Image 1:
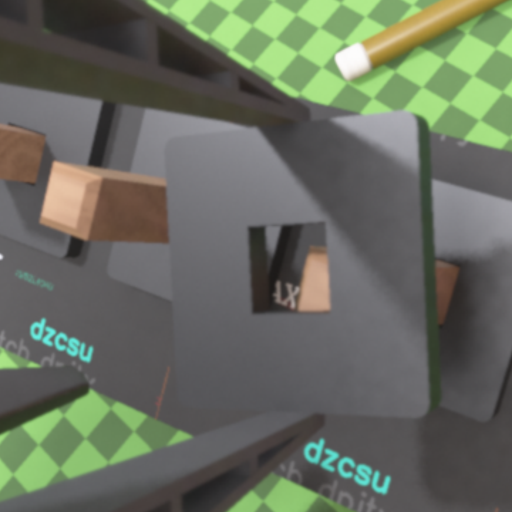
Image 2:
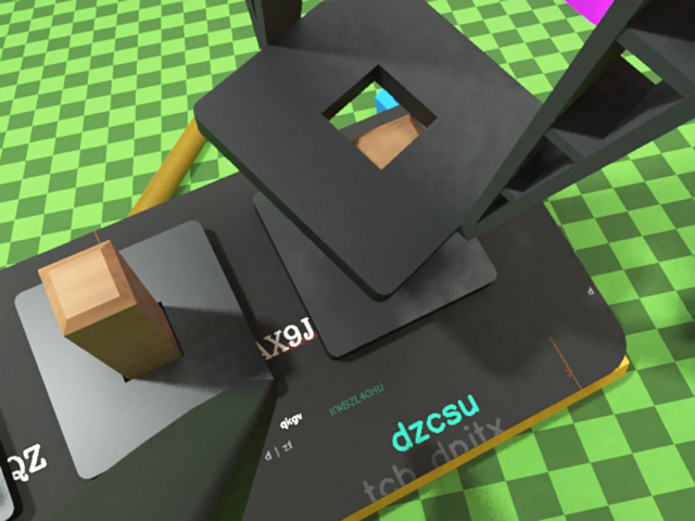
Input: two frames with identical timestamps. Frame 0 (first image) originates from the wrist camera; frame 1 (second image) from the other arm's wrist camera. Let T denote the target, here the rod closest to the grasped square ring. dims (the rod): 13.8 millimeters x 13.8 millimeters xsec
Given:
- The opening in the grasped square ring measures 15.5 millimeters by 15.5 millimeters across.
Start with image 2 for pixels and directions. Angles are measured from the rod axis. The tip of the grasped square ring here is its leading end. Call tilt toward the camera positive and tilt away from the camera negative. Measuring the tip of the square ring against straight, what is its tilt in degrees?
-2°
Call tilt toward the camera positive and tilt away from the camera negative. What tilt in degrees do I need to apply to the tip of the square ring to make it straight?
+2°
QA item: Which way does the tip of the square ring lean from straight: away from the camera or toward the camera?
The tip leans 2° away from the camera.
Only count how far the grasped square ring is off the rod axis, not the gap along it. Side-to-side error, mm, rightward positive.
-5 mm
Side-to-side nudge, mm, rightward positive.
5 mm
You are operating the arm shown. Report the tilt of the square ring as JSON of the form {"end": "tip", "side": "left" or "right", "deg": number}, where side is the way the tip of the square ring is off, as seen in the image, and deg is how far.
{"end": "tip", "side": "left", "deg": 2}
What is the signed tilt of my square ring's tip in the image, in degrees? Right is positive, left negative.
-2°
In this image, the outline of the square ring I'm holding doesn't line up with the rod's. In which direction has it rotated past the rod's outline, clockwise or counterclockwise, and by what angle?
Counterclockwise, 19°.
